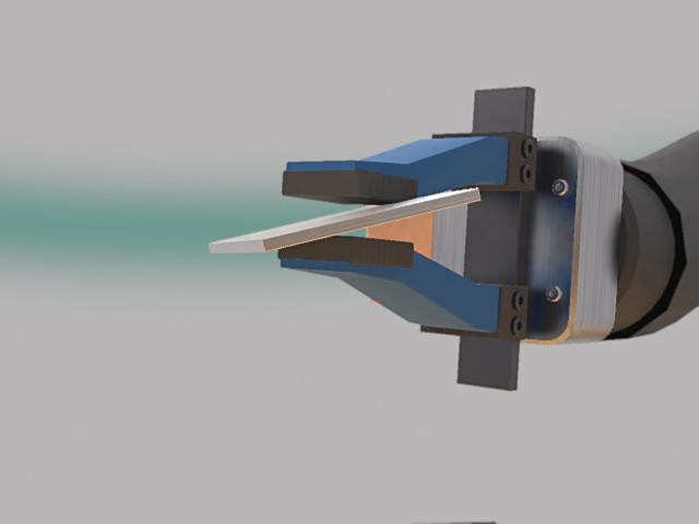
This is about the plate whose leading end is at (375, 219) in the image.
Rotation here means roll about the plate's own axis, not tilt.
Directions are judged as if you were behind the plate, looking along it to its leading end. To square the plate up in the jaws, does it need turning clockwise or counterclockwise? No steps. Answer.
counterclockwise
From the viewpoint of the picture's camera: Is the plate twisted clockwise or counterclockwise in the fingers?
counterclockwise
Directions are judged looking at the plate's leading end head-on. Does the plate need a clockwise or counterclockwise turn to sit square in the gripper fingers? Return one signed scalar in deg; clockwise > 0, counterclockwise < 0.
16.9
